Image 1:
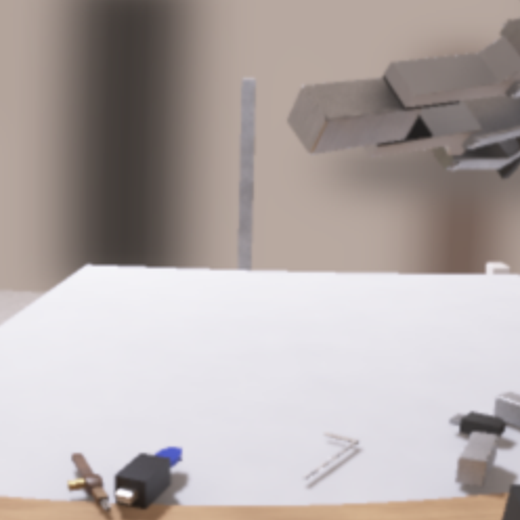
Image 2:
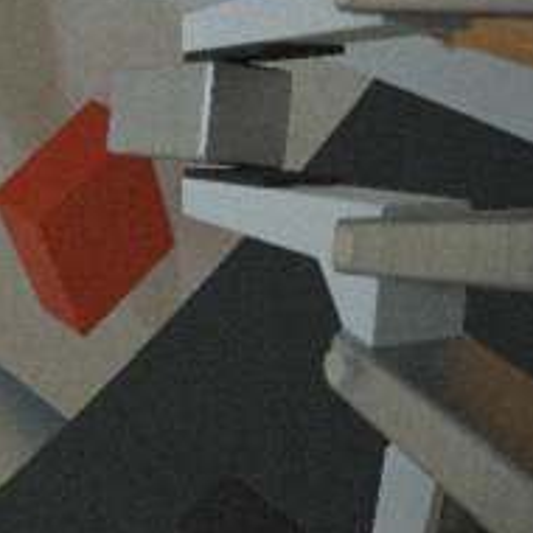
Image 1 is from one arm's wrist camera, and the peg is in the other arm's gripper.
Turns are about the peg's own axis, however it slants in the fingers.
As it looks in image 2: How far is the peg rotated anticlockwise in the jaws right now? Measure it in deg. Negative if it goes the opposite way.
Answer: -6

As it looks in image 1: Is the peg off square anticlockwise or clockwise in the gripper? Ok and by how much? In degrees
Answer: anticlockwise, 6 degrees

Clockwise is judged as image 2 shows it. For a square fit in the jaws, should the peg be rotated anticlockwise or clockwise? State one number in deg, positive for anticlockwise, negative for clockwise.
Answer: 6

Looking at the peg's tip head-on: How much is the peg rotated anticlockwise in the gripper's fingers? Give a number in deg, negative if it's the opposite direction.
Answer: 6
